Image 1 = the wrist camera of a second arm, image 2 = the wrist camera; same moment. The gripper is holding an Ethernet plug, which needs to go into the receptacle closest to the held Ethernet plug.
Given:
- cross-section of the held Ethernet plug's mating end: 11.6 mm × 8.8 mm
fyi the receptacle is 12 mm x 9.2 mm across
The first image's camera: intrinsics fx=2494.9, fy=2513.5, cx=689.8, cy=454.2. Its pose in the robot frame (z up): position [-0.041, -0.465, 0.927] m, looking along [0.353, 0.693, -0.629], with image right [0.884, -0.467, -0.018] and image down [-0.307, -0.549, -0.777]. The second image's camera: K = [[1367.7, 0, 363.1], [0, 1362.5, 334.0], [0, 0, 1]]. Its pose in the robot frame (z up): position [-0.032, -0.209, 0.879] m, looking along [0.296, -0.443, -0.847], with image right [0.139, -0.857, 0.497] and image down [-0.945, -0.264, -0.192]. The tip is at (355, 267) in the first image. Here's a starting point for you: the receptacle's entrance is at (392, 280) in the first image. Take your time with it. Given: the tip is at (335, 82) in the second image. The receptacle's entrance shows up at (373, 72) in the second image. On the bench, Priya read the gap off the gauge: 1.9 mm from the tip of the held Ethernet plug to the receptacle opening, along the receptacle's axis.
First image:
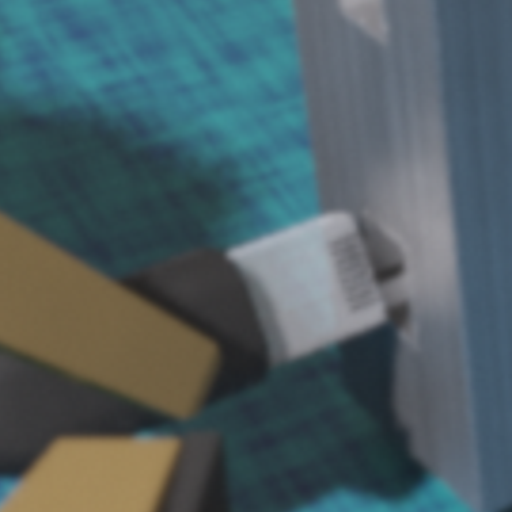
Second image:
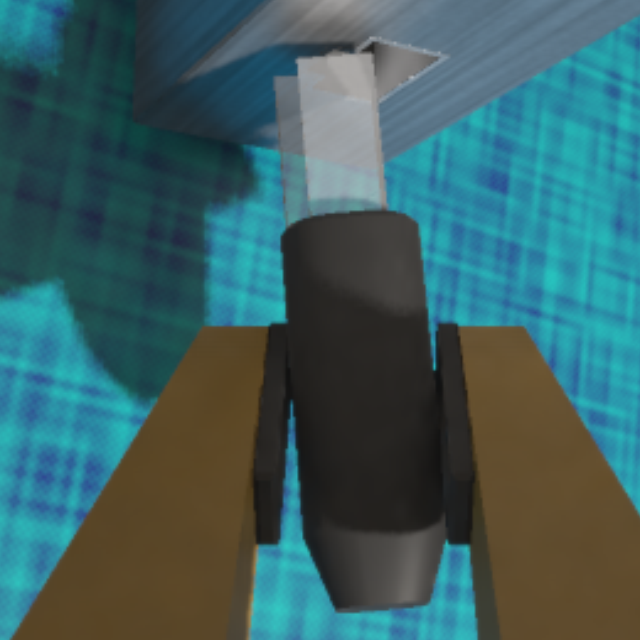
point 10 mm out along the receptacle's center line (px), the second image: (374, 174)

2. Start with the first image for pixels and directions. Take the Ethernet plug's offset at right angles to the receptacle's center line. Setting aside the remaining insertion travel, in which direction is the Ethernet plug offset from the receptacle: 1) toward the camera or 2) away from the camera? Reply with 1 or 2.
2

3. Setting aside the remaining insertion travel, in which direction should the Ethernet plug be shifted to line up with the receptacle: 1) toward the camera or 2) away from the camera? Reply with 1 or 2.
1

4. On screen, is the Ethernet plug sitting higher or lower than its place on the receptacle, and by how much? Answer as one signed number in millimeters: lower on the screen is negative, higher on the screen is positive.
+2.7 mm

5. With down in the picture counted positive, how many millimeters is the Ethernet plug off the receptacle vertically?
-2.7 mm
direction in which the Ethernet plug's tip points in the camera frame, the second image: [-0.09, -0.96, 0.25]
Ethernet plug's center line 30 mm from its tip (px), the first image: (103, 366)
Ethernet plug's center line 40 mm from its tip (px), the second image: (374, 519)
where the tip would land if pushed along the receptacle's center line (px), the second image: (336, 62)

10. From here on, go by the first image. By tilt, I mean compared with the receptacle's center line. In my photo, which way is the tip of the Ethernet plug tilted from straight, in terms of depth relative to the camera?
Away from the camera

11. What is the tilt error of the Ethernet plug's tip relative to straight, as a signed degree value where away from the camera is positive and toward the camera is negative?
+5.1°
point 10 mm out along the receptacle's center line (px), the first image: (309, 315)
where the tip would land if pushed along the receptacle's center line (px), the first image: (371, 260)

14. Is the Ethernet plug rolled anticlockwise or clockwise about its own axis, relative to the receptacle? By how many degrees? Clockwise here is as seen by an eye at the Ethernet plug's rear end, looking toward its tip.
anticlockwise, 29.8°

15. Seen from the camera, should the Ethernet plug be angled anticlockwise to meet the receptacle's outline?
No

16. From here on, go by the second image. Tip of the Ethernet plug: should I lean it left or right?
Right.

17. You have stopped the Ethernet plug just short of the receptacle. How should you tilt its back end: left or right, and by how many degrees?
Left, 4.9°
